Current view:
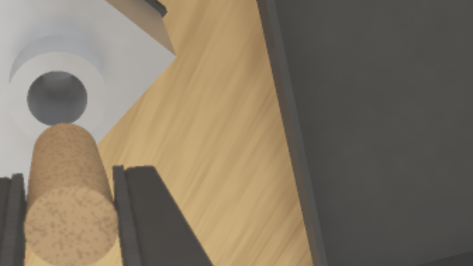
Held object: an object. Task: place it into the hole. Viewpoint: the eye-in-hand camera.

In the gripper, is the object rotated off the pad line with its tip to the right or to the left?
Left

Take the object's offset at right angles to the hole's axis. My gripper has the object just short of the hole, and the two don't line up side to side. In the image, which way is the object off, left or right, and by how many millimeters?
Right, 1.7 mm

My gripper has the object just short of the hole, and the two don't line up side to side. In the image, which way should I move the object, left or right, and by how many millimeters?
Left, 1.7 mm

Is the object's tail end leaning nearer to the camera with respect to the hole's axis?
Yes

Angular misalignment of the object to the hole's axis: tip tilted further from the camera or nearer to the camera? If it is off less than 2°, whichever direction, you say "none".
Further

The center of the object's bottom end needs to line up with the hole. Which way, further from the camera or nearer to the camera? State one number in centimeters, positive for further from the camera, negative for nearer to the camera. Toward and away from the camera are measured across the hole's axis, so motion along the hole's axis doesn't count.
0.63

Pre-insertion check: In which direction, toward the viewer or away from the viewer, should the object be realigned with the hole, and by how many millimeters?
Away from the viewer, 6.3 mm

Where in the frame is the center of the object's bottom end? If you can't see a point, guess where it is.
(65, 153)

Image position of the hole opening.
(57, 99)

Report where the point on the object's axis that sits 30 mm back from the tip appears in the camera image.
(70, 219)

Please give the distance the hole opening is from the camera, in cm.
20.8 cm

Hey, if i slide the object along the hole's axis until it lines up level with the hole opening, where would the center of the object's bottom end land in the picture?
(63, 77)

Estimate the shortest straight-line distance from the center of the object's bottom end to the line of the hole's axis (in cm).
0.65 cm
